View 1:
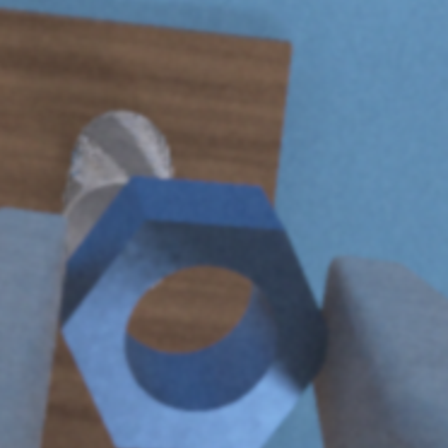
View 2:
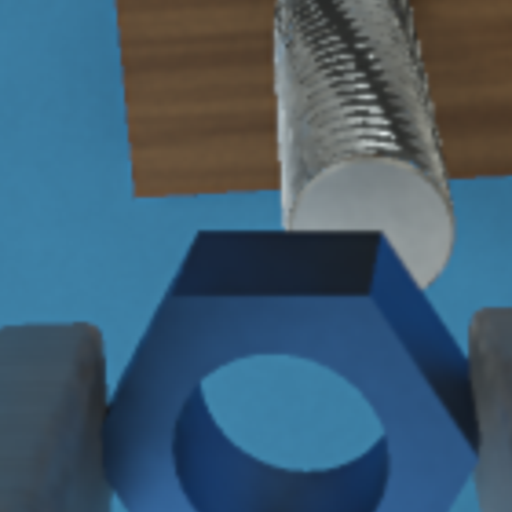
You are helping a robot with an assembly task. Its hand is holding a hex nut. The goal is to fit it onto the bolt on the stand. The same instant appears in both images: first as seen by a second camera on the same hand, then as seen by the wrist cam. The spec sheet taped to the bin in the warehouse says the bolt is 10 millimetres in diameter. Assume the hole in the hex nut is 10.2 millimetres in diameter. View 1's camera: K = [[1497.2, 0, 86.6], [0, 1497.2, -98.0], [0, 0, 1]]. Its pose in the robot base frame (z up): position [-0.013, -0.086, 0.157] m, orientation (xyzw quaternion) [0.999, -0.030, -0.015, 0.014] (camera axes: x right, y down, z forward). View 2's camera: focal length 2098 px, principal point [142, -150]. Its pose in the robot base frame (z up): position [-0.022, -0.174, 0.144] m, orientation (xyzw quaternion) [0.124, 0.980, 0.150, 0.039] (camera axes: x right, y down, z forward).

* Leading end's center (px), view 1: [181, 286]
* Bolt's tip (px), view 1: [118, 239]
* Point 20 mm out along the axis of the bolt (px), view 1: [116, 314]
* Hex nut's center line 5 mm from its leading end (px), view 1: [192, 316]
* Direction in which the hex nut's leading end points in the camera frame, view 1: [-0.09, -0.16, 0.98]
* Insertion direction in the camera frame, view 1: [0.03, -0.03, 1.00]
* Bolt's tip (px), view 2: [371, 234]
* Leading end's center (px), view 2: [299, 377]
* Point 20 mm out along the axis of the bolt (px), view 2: [398, 436]
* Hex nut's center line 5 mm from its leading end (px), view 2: [288, 422]
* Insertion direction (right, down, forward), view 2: [0.04, -0.30, 0.95]
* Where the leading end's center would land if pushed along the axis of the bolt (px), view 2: [291, 249]
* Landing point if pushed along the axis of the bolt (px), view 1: [175, 238]
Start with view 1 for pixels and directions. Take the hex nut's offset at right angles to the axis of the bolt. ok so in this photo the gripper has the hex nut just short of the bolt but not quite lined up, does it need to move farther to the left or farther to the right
farther to the left
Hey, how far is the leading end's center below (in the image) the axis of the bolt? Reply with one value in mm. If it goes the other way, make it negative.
0
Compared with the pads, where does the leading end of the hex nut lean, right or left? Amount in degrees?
7.7° left
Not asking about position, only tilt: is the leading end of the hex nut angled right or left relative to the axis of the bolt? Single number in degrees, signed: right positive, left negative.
-6.7
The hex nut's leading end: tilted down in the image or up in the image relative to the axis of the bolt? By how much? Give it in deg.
7.8° up
